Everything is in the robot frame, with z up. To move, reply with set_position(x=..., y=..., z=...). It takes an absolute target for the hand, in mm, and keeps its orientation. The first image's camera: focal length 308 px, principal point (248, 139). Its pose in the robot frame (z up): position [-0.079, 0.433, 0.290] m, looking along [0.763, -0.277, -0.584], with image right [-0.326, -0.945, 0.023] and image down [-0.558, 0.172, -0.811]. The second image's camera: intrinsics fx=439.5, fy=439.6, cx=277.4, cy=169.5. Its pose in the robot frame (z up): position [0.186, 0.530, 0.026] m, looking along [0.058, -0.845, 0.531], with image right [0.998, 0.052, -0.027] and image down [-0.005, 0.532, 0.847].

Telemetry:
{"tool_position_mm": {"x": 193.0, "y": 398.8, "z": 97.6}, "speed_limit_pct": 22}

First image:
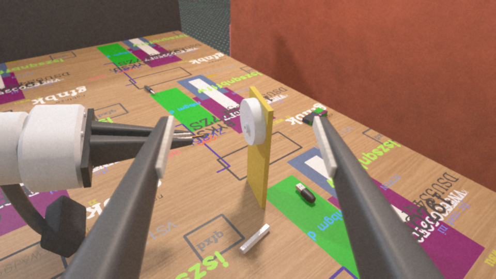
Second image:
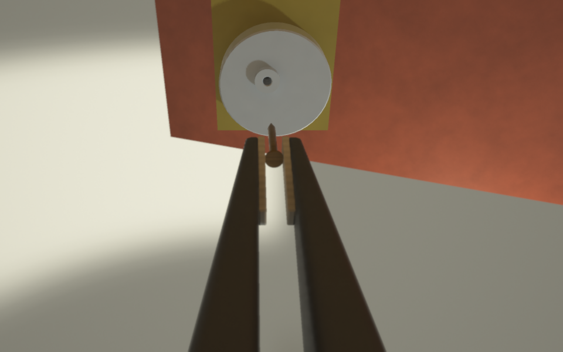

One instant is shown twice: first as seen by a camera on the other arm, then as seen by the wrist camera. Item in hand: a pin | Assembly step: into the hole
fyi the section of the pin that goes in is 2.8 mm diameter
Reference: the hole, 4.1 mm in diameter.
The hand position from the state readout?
{"x": 193.0, "y": 398.8, "z": 97.6}
